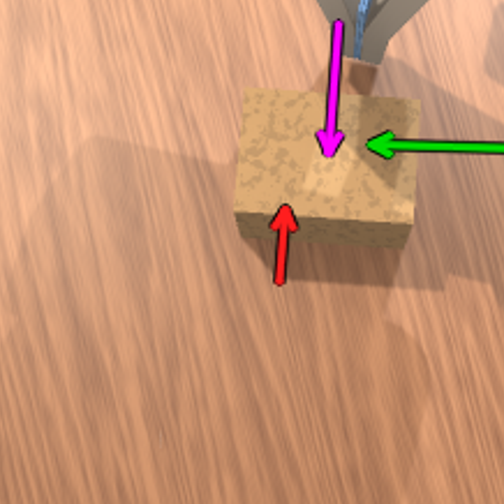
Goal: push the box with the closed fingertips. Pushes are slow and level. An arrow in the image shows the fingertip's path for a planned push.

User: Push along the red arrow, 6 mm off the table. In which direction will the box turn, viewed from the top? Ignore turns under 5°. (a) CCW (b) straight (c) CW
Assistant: c
